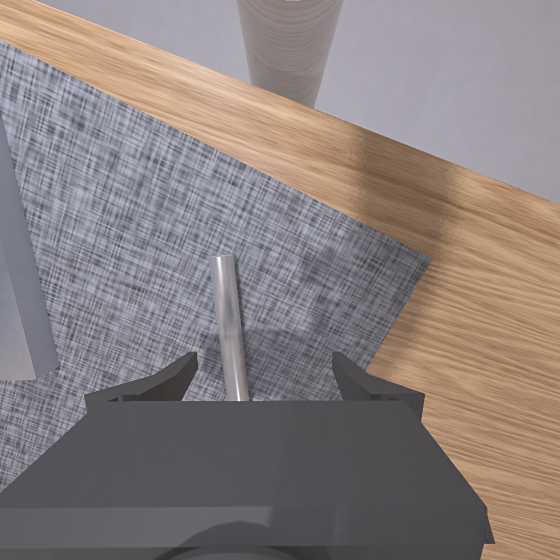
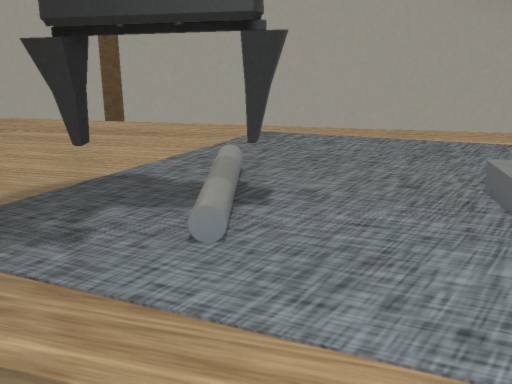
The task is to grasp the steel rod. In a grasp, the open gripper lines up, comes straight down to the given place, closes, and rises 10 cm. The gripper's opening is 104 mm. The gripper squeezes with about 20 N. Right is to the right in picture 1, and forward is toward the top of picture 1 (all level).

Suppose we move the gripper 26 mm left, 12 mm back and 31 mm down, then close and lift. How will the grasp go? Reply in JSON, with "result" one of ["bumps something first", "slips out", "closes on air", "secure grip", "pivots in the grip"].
{"result": "secure grip"}

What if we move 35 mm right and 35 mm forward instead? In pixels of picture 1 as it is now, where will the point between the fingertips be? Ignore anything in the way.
(311, 316)

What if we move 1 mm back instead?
(265, 361)

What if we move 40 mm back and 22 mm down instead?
(267, 385)
